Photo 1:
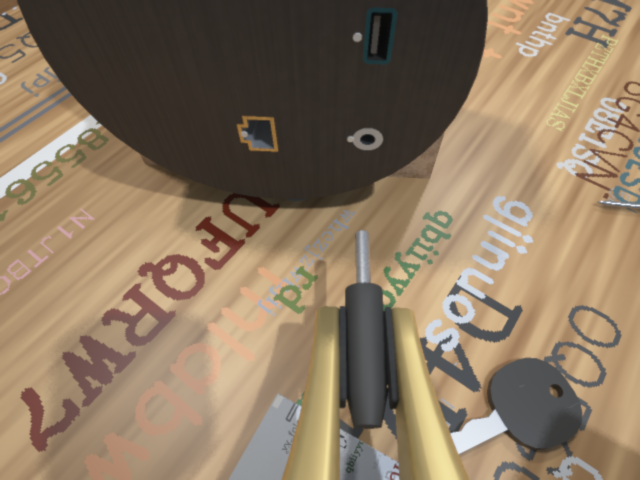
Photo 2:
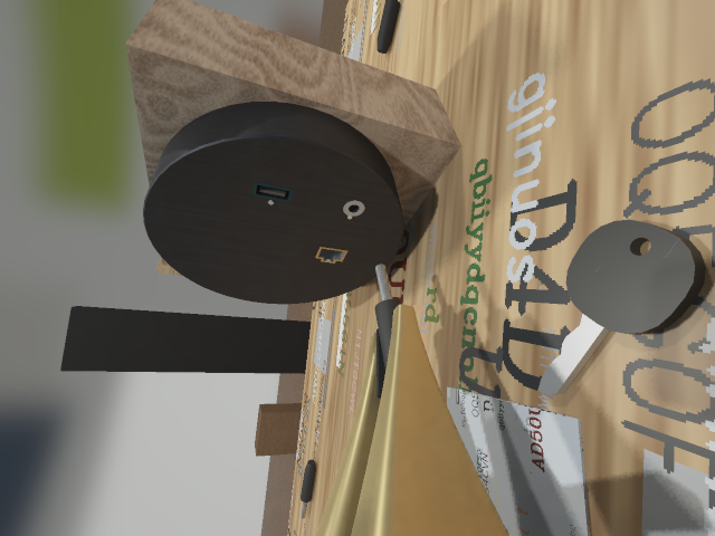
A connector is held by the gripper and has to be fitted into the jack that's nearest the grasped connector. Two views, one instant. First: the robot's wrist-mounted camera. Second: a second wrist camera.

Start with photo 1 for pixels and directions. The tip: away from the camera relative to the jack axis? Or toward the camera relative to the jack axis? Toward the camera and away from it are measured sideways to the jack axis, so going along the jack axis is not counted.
Away
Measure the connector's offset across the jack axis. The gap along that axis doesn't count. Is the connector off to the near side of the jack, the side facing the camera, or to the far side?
far
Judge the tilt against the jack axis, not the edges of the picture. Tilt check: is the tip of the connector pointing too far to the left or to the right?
left
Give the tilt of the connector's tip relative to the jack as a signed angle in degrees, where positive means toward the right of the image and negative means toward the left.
-2.7°
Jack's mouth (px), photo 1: (367, 139)
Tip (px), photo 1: (362, 232)
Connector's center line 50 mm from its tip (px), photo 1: (367, 420)
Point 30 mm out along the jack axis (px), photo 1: (365, 221)
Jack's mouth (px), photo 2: (353, 208)
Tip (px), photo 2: (380, 266)
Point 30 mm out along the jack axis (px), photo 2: (361, 266)
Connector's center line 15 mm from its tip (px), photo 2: (387, 299)
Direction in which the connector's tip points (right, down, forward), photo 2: [-0.12, -0.79, 0.60]
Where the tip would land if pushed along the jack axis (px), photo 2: (370, 212)
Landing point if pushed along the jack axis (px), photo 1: (364, 157)
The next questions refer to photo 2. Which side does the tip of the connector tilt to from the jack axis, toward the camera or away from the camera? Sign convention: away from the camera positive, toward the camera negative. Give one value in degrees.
2.3
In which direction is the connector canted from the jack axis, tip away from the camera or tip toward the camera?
Away
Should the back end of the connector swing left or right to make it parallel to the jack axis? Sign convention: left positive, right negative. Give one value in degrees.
1.5
